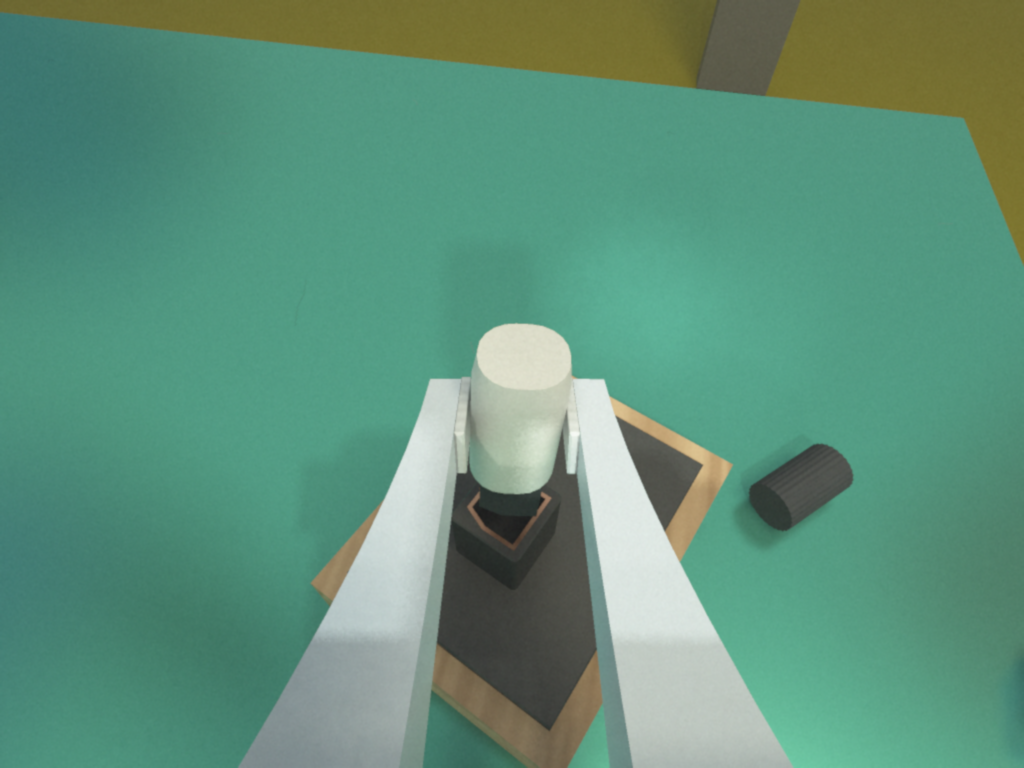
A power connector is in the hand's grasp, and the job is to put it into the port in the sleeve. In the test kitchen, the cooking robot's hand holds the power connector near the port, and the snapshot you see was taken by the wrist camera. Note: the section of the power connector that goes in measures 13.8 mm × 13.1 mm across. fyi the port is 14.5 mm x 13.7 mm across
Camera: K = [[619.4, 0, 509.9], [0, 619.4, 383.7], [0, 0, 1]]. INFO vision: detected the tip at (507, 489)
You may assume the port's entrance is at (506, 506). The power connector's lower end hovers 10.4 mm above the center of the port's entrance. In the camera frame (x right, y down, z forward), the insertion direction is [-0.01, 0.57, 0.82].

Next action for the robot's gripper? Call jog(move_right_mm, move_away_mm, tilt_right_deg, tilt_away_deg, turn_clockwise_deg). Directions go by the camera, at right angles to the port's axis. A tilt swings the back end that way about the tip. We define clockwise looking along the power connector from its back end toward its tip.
jog(-0.2, 0.2, -3, -4, 34)
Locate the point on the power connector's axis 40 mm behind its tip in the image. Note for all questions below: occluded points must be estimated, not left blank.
(520, 382)
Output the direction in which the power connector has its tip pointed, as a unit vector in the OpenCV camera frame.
[-0.06, 0.62, 0.78]
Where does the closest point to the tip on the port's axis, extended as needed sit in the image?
(506, 488)
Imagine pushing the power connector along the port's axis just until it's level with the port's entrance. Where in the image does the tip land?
(507, 507)
